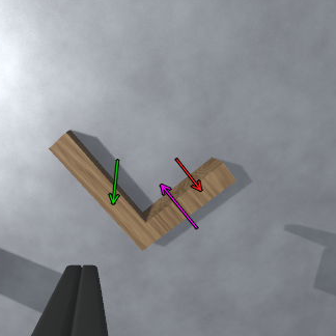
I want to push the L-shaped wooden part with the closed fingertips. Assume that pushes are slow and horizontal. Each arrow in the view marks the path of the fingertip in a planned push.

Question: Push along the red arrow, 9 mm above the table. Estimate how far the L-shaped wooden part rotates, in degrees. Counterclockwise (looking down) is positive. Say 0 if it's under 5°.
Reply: -15

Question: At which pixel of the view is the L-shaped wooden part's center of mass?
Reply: [138, 193]

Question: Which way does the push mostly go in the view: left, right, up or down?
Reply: down

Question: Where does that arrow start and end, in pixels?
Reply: From [176, 159] to [200, 190]
